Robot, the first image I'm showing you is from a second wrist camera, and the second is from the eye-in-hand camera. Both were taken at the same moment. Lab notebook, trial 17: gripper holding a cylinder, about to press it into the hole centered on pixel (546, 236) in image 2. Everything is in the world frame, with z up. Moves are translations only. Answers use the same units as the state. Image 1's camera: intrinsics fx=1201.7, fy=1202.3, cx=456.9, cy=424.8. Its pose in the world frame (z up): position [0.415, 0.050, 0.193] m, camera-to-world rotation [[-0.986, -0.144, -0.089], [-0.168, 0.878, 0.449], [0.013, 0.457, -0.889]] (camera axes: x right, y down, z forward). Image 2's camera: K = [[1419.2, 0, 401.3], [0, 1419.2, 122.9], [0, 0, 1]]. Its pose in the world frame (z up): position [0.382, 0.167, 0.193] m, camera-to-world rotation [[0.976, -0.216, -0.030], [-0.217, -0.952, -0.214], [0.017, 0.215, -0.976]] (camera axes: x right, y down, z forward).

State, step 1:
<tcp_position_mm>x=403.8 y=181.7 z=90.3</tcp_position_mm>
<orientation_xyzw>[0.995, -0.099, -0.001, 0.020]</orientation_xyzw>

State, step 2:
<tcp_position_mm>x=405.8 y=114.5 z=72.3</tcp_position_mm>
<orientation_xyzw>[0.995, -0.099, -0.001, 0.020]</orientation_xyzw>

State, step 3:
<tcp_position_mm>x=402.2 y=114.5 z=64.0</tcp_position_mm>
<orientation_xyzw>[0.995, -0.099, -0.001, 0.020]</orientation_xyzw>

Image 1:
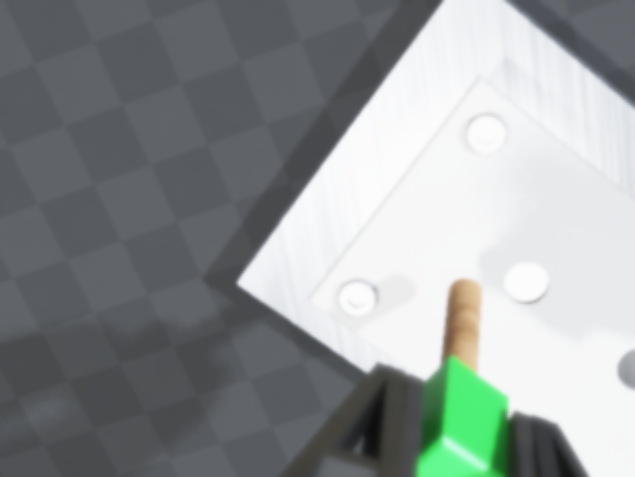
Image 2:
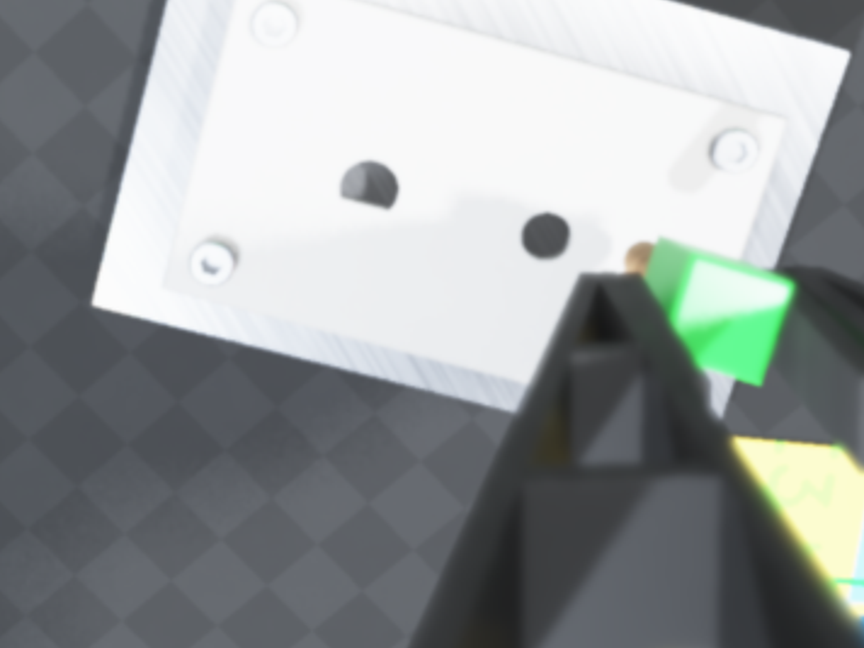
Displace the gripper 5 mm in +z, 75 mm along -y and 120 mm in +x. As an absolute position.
x=522.2 y=39.5 z=69.0
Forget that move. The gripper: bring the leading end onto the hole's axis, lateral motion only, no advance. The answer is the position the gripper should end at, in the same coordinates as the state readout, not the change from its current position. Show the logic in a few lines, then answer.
Now at x=402.2 y=114.5 z=64.0
Move by x=-10.0 y=1.6 z=0.0
x: 402.2 - 10.0 = 392.2
y: 114.5 + 1.6 = 116.1
z: 64.0 + 0.0 = 64.0
Answer: x=392.2 y=116.1 z=64.0
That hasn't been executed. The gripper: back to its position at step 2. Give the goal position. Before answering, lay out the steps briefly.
Now at x=402.2 y=114.5 z=64.0
Move by x=3.6 y=0.0 z=8.3
x: 402.2 + 3.6 = 405.8
y: 114.5 + 0.0 = 114.5
z: 64.0 + 8.3 = 72.3
Answer: x=405.8 y=114.5 z=72.3
